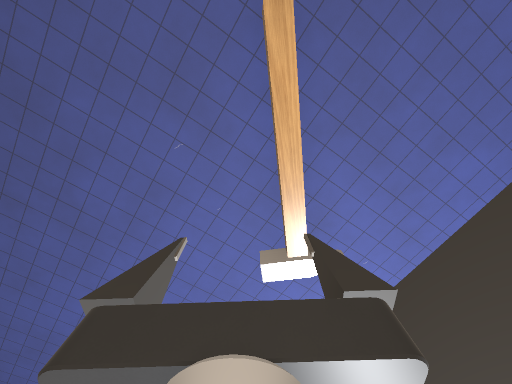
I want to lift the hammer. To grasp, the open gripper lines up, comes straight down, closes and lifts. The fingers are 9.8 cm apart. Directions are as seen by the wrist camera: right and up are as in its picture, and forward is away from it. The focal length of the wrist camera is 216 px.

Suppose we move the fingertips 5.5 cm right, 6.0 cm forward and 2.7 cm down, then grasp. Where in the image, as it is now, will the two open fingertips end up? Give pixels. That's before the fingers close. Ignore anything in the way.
[253, 251] and [340, 248]

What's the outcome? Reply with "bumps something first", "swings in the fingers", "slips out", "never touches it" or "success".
success

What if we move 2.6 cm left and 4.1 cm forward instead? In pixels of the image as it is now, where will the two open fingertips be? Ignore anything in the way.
[174, 230] and [269, 227]

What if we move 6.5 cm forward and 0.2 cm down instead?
[205, 227] and [291, 225]

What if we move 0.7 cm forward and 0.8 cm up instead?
[189, 228] and [301, 224]
